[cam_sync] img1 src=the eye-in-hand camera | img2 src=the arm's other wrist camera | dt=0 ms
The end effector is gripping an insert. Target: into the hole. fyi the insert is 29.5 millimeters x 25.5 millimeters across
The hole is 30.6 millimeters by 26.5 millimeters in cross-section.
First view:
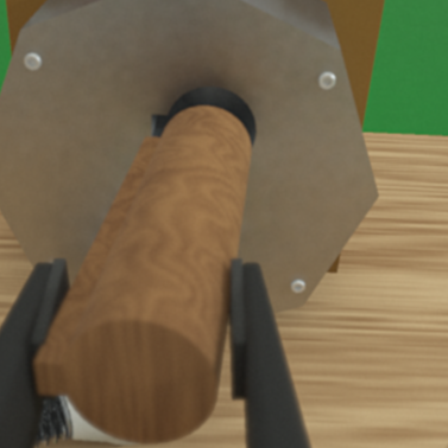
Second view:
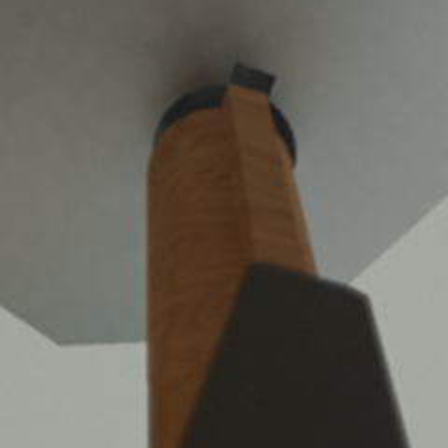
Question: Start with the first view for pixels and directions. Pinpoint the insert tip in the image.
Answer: (205, 150)
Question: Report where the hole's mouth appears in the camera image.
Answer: (210, 130)
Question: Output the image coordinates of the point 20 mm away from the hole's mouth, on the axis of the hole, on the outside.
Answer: (206, 160)
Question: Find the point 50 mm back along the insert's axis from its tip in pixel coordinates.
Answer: (182, 233)
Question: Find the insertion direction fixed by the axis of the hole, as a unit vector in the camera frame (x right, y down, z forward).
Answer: [0.05, -0.56, 0.83]
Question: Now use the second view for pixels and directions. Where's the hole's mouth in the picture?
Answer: (225, 153)
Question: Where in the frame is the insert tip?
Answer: (220, 177)
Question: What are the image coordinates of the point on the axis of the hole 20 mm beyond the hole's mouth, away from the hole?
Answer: (222, 204)
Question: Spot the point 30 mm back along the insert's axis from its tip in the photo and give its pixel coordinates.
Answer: (230, 260)
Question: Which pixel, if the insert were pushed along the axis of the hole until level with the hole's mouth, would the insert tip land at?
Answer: (221, 148)
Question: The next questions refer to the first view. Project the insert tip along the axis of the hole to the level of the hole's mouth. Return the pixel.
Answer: (208, 133)
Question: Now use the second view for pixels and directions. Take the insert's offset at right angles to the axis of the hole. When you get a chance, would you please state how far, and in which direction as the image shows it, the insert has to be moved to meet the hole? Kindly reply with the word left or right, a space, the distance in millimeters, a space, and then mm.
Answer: right 1 mm
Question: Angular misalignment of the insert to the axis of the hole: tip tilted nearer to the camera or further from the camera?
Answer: Further
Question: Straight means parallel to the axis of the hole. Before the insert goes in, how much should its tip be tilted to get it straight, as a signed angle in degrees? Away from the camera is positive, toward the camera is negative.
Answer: -2°
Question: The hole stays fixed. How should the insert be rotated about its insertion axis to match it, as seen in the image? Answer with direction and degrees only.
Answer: clockwise 3 degrees
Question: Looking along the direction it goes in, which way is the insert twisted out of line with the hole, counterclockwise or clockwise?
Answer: It's twisted 3° counterclockwise out of line.
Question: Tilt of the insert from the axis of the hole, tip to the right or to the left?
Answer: Left
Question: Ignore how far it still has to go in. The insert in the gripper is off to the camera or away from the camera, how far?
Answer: To the camera, 1 mm.
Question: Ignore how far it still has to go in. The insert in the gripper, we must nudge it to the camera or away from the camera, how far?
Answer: Away from the camera, 1 mm.
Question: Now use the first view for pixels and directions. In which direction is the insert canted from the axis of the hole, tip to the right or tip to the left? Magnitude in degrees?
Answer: Right, 3°
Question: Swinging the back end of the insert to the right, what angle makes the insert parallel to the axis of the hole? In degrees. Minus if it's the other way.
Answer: +3
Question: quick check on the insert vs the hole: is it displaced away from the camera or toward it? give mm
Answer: away from the camera, 1 mm
